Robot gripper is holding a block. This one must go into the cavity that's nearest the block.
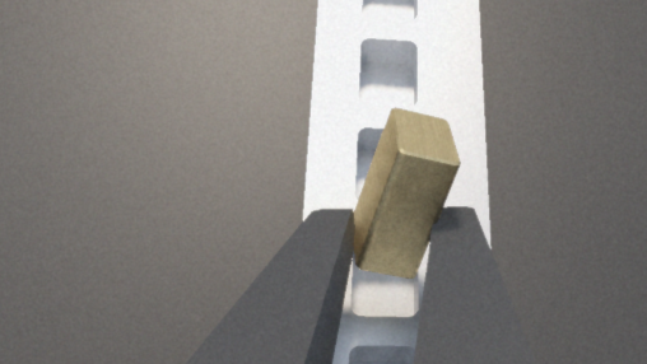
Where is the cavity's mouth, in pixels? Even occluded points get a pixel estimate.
[385, 271]
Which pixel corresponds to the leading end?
[382, 248]
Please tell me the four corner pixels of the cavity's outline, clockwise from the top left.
[353, 228], [418, 230], [418, 317], [350, 315]
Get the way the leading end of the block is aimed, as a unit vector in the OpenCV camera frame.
[-0.34, 0.86, 0.37]
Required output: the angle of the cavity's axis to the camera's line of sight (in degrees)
24 degrees
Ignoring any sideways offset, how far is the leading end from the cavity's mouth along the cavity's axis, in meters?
0.0098 m
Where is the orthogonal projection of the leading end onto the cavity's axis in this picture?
[389, 248]
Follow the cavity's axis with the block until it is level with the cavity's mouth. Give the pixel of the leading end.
[378, 271]
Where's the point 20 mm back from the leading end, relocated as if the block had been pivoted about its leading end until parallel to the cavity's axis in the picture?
[391, 193]
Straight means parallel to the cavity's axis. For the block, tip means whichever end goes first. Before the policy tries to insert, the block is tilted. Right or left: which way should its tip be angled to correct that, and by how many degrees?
Right, 9 degrees
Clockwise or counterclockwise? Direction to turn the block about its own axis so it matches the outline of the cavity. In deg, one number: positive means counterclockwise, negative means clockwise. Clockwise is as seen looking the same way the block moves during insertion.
0
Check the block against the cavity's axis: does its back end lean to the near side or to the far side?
Far side
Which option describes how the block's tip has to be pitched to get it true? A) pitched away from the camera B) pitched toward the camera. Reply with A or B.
A
